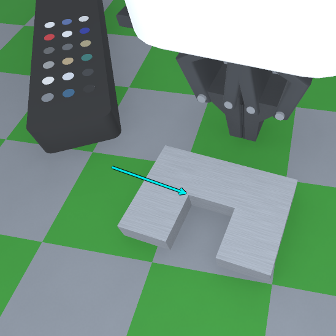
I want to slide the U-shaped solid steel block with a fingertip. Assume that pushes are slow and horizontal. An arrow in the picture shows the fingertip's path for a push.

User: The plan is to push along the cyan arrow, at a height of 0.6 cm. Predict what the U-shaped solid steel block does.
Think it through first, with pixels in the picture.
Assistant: The push goes from (112, 167) to (184, 193).
In the picture, it goes mostly right.
The center of mass is at (213, 203).
The push's line passes through the center of mass.
Pushing right, through the center of mass, slides it with almost no turn.
Answer: It slides along with almost no turn.
